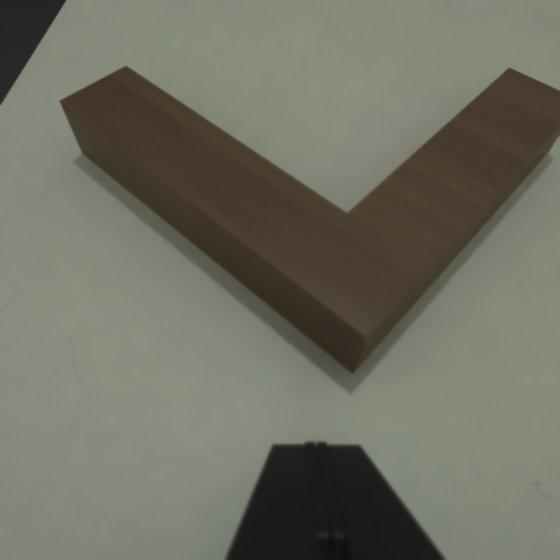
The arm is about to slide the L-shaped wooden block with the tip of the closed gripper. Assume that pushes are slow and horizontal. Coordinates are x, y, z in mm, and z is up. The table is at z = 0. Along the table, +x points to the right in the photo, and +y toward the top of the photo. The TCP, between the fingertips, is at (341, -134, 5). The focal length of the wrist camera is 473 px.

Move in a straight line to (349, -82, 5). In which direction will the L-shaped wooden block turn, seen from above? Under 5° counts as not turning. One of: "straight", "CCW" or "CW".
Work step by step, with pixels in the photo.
The push goes from (315, 458) to (335, 270).
In the photo, it goes mostly up.
The center of mass is at (330, 190). Projected to the push's height, it's at (328, 202).
The push's line passes right of the center of mass.
Pushing up, right of the center of mass, turns it counterclockwise.
Answer: CCW
